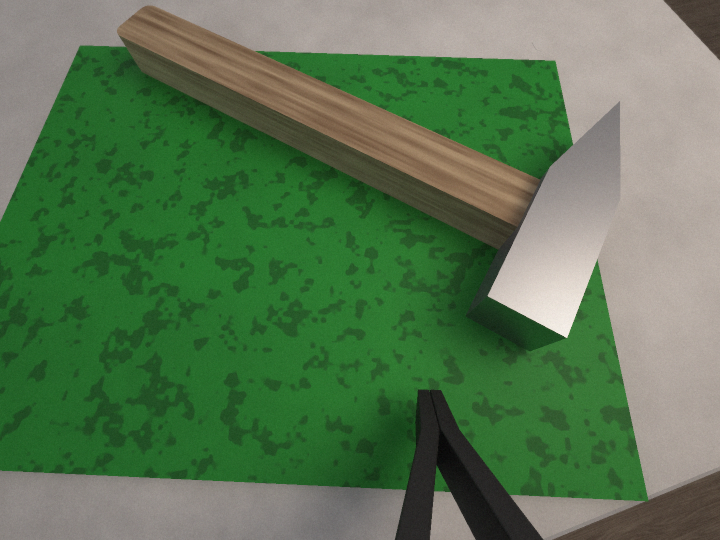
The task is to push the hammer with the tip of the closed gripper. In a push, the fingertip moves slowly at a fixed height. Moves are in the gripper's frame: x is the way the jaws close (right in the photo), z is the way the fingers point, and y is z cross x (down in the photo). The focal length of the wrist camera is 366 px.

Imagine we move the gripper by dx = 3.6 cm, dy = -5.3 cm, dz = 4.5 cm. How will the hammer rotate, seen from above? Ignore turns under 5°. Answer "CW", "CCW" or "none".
none
